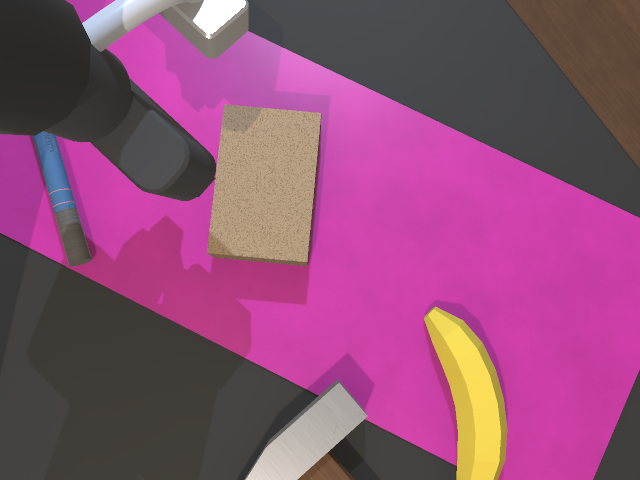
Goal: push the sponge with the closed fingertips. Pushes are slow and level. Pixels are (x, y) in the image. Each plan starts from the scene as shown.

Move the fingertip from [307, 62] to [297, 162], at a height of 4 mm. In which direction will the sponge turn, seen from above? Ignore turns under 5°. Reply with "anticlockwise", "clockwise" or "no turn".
clockwise

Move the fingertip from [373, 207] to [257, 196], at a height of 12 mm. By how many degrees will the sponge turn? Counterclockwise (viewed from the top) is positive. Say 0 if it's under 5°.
-17
